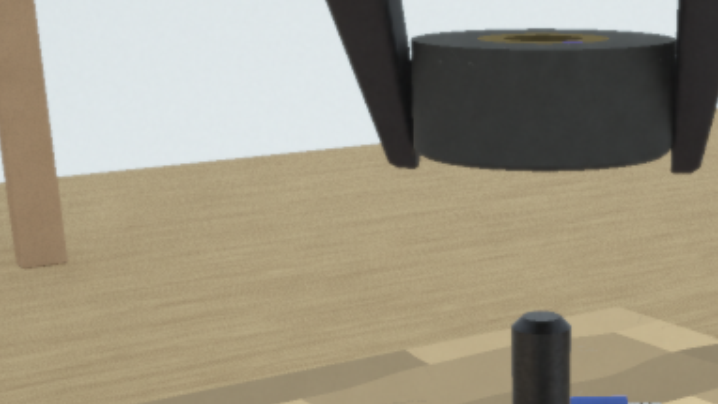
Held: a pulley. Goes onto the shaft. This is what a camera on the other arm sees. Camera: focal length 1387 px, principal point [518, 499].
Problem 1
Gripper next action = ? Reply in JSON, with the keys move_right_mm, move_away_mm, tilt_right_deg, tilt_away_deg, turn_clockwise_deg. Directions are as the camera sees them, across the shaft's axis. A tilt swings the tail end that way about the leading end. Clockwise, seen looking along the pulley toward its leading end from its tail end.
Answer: {"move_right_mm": 0.0, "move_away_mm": 0.0, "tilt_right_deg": 0, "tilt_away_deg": 0, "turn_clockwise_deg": 0}
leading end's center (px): [542, 150]
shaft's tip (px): [541, 315]
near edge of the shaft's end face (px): [541, 321]
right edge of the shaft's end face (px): [560, 316]
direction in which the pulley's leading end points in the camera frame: [0.00, 0.92, 0.39]
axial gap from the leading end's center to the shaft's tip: 25.1 mm
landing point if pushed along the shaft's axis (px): [541, 315]
